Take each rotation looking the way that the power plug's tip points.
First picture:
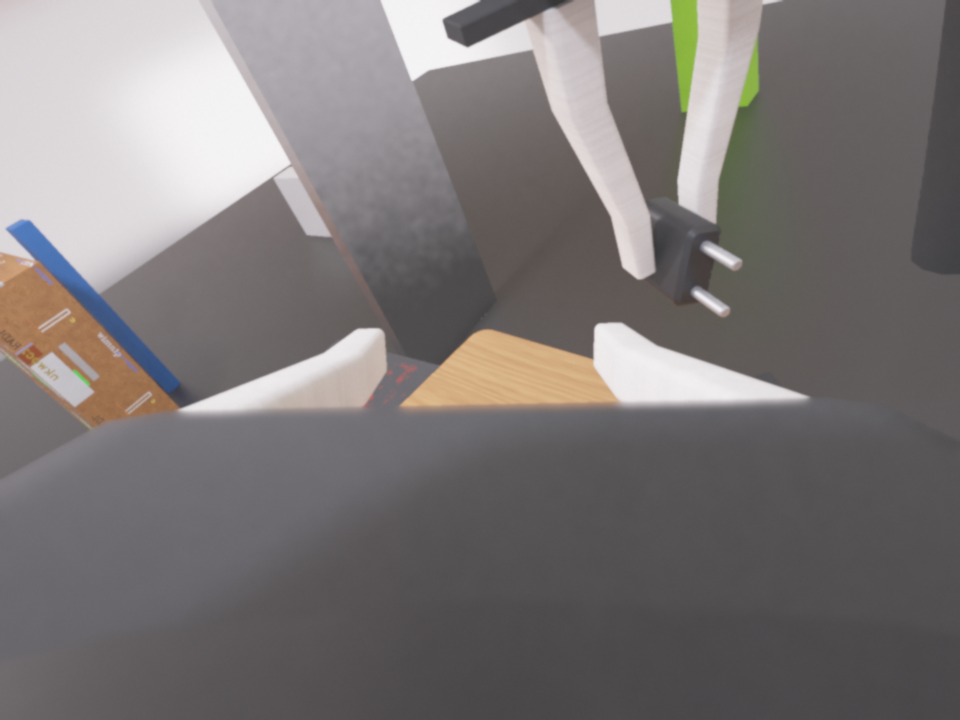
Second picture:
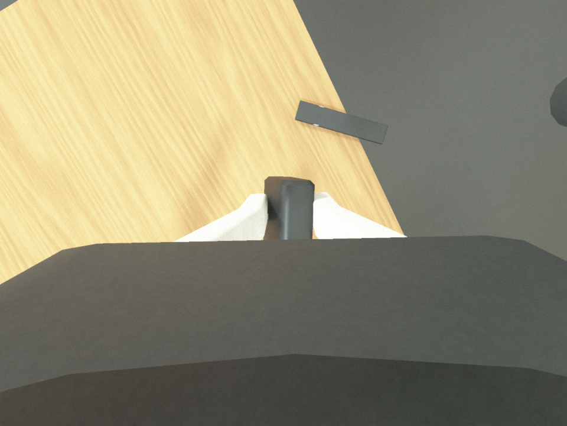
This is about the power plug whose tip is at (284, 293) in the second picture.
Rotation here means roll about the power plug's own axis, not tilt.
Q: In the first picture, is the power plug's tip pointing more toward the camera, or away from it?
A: toward
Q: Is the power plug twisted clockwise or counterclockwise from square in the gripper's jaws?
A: counterclockwise
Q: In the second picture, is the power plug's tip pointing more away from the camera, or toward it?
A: away
